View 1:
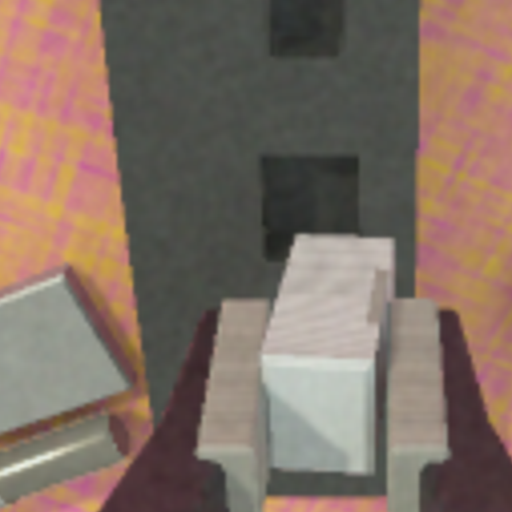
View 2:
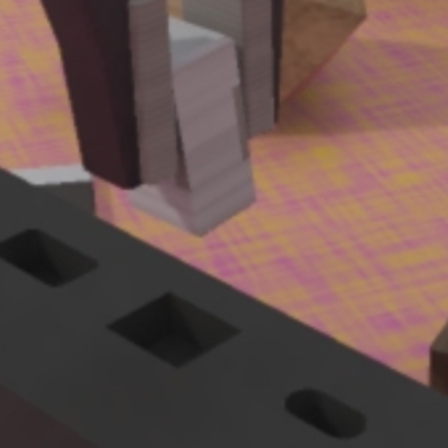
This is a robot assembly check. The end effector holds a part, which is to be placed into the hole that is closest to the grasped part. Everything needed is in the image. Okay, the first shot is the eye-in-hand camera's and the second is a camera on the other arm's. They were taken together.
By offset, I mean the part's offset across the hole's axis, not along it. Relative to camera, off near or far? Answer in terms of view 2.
Far
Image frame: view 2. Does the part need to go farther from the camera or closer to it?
Closer to the camera, by 3 mm.
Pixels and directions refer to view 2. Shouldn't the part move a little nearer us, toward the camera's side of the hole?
Yes
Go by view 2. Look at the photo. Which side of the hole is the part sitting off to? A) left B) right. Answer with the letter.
B
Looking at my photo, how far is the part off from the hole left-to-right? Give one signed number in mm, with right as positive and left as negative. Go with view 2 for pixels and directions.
+4 mm
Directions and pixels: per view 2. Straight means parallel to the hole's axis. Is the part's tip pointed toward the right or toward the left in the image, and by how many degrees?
Toward the right, 5°
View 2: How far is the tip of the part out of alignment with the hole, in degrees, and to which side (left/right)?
5 degrees, right
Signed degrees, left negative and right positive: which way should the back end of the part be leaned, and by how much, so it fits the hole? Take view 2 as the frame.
+5°
